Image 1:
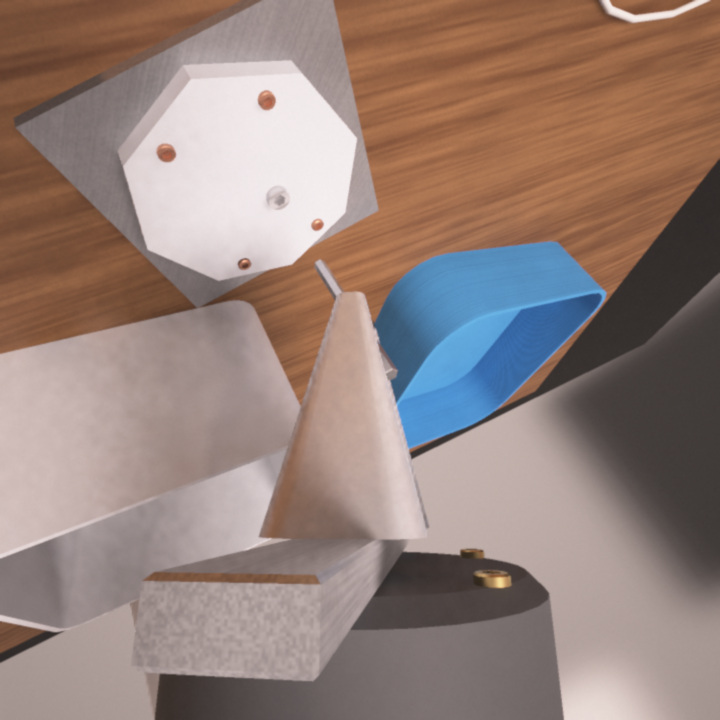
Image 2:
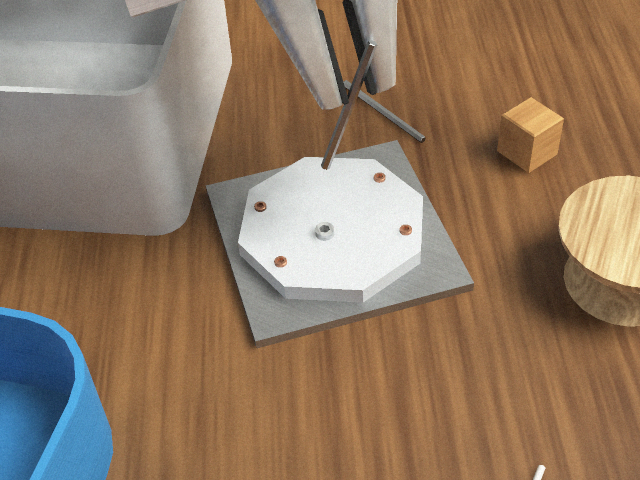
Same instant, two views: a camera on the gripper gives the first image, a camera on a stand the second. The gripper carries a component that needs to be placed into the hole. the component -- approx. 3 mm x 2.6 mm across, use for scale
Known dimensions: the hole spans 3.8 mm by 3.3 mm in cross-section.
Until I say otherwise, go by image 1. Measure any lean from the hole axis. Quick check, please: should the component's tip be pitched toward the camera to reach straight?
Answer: Yes

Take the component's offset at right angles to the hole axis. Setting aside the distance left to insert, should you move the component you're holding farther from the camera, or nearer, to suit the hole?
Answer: Farther

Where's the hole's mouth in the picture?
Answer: (279, 200)

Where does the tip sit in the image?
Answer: (319, 264)

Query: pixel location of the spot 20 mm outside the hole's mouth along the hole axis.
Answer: (306, 246)

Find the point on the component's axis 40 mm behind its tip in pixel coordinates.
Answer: (377, 353)

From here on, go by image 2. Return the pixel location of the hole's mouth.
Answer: (324, 228)

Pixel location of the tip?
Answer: (325, 167)

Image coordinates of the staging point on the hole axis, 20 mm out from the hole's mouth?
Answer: (322, 186)

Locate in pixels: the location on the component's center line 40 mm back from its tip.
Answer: (365, 62)

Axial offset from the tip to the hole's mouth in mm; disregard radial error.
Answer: 28.5 mm

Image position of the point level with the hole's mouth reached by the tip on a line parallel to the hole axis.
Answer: (328, 228)

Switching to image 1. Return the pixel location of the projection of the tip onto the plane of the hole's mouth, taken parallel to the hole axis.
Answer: (279, 196)

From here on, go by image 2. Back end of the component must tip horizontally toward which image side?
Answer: Left
